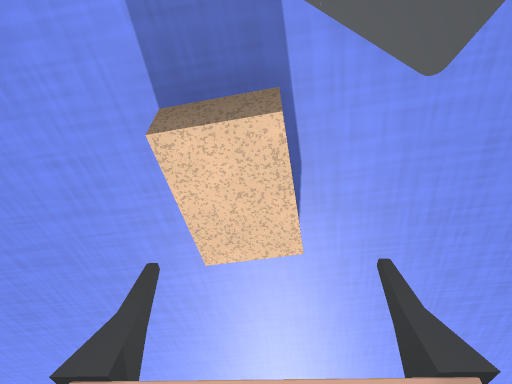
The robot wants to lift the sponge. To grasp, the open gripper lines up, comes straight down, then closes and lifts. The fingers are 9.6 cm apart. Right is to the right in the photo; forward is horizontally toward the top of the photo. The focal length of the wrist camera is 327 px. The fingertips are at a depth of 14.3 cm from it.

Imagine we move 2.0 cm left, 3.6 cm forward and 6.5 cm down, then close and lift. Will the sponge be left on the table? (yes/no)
no

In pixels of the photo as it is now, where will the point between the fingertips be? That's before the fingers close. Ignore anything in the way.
(227, 120)

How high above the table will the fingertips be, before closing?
1.2 cm

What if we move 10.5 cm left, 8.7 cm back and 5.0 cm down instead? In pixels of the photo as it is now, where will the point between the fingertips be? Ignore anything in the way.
(119, 283)

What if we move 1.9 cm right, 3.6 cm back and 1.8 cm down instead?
(298, 277)

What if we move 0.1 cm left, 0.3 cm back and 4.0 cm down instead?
(263, 207)

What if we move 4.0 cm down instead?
(265, 203)

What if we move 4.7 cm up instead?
(271, 379)

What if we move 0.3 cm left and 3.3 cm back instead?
(259, 305)

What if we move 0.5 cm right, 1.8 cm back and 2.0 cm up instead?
(278, 327)

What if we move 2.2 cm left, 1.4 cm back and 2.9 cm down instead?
(225, 236)
